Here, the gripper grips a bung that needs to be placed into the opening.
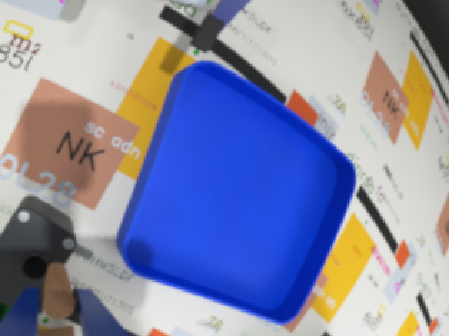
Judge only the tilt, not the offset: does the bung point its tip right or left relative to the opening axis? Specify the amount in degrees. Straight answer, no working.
left, 1 deg
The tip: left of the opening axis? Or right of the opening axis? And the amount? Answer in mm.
right, 12 mm
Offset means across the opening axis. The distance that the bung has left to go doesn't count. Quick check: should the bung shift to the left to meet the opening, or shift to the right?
It should shift to the left.
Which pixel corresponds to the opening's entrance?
(34, 267)
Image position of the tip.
(56, 270)
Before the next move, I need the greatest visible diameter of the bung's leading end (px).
19 px
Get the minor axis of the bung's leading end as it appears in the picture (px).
17 px
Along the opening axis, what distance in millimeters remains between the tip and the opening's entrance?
3 mm
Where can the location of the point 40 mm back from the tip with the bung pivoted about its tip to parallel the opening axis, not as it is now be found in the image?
(56, 304)
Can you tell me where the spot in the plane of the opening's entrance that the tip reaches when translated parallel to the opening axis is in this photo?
(56, 269)
